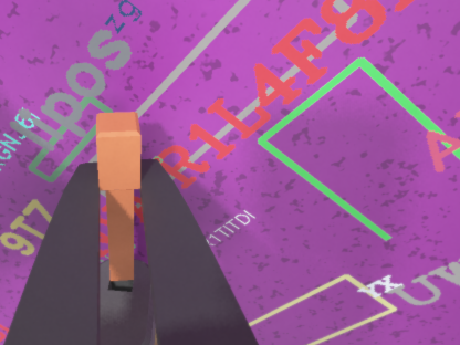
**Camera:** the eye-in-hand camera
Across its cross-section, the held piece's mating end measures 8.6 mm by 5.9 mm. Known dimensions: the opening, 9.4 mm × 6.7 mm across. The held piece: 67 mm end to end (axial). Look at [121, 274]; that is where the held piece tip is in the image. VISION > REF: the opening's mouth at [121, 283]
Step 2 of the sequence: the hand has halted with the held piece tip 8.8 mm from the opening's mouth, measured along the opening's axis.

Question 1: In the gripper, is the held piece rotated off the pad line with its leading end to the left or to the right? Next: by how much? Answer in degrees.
left, 1°

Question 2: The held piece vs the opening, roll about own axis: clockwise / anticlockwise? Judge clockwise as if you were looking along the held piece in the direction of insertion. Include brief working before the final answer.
Across its leading end, its midline runs from [110, 274] to [133, 273]
Matched to the opening, that would run from [110, 273] to [133, 275]
So it's rolled about 10° anticlockwise
So: anticlockwise

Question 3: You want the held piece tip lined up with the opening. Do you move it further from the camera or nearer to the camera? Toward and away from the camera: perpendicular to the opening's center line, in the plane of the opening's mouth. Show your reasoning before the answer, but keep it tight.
Leading end at [121, 274], opening at [121, 283]
Gap along the axis ≈ 8.8 mm
Pushed straight in, it lands at [122, 288]
Its miss has a component of 5.1 px nearer to the camera
Scale that way ≈ 2.27 px/mm
Offset = 5.1 / 2.27 = 2.2 mm
So: further

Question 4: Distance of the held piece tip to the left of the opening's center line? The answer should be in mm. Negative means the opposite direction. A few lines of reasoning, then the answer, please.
Leading end at [121, 274], opening at [121, 283]
Gap along the axis ≈ 8.8 mm
Pushed straight in, it lands at [122, 288]
Its miss has a component of 1.3 px to the right
Scale that way ≈ 2.58 px/mm
Offset = 1.3 / 2.58 = 0.5 mm
So: -0.5
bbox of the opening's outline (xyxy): [107, 275, 133, 292]
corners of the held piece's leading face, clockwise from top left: [110, 268], [132, 266], [133, 280], [110, 281]
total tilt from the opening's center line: 1°
